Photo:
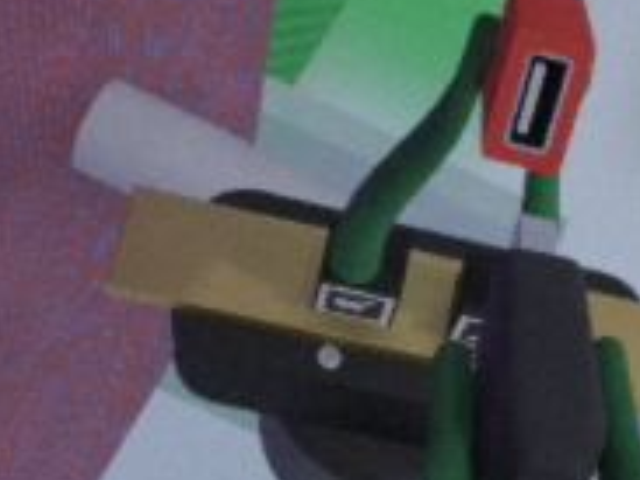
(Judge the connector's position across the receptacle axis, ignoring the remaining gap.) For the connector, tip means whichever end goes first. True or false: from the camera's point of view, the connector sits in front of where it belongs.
False
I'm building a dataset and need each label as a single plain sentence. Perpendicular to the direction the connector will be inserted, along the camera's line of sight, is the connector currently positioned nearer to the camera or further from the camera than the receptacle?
It is positioned further from the camera.
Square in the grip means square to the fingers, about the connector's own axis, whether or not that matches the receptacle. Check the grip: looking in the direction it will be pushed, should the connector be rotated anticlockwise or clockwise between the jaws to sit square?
It should be rotated anticlockwise between the jaws.
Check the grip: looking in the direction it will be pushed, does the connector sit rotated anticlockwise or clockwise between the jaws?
It sits rotated clockwise between the jaws.
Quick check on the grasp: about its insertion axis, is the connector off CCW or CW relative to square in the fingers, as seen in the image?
CW
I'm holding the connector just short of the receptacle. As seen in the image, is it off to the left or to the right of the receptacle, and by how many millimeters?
To the left, 3 mm
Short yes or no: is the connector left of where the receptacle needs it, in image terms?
Yes
